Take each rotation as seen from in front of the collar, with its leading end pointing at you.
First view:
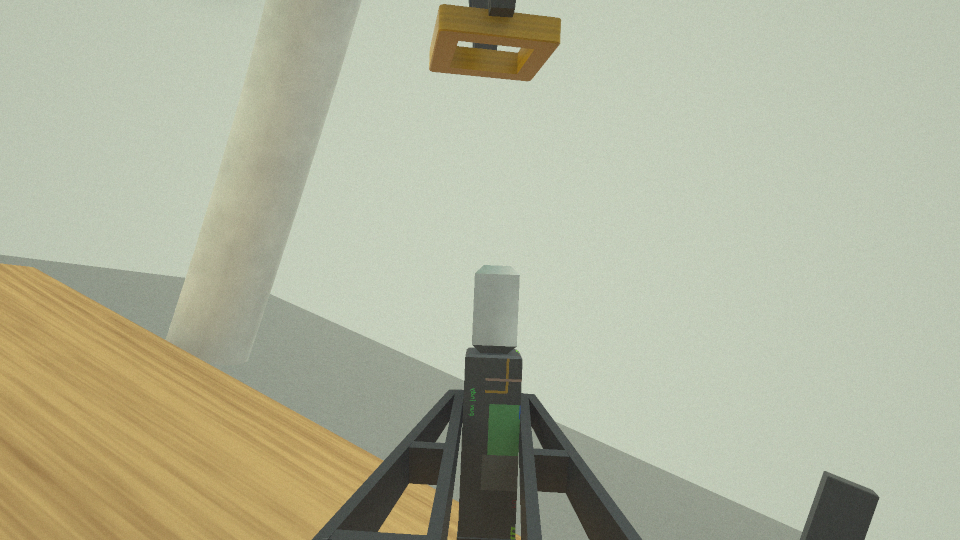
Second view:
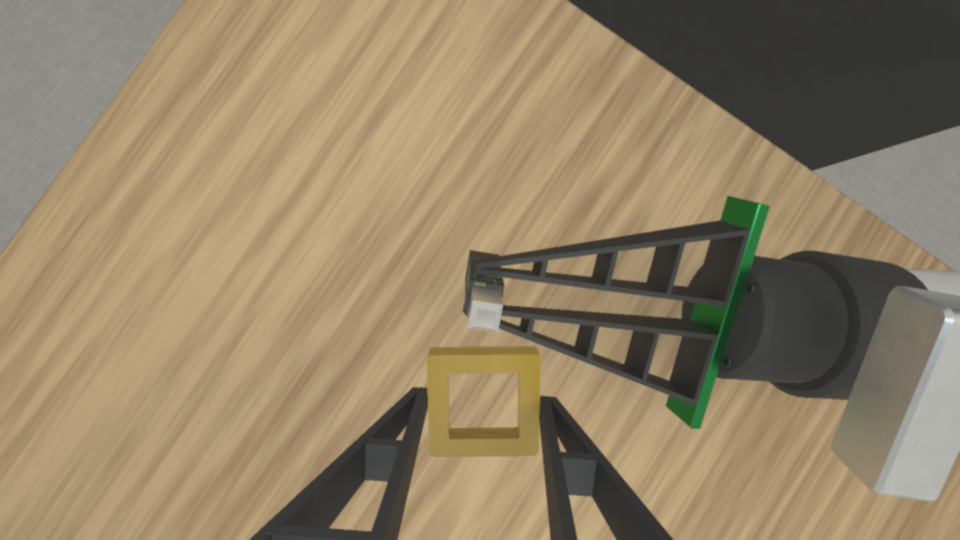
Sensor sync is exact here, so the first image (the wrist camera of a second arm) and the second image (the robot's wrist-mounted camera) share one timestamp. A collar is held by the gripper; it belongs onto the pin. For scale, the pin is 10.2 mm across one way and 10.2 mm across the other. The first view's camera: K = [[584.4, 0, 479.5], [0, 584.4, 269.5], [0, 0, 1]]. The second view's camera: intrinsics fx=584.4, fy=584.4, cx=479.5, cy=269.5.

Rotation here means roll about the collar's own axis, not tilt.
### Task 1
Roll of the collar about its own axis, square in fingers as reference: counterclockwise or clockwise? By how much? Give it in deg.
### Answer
4° clockwise
